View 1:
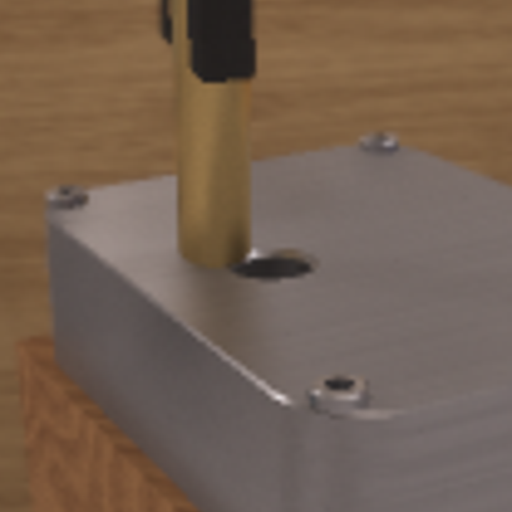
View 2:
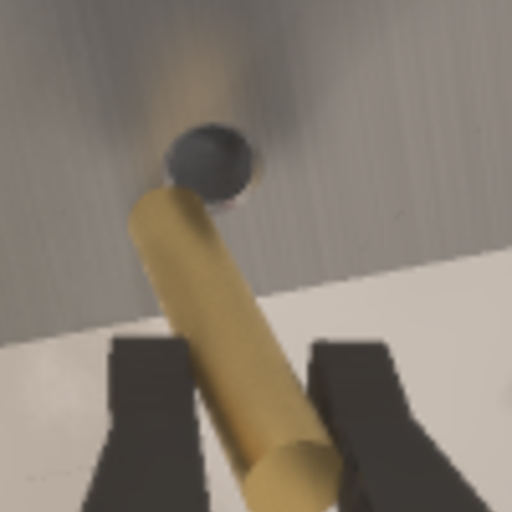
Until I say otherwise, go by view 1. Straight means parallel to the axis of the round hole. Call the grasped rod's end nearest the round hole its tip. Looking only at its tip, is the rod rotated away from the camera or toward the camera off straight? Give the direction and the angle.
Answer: Away from the camera, 10°
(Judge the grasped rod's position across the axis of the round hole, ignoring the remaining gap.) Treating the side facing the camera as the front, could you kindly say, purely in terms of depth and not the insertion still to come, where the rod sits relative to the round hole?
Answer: Behind it
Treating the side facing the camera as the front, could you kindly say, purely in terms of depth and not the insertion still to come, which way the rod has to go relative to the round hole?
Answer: Toward the front
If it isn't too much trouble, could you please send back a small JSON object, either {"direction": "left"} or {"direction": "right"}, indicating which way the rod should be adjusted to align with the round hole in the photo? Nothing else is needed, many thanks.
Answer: {"direction": "right"}
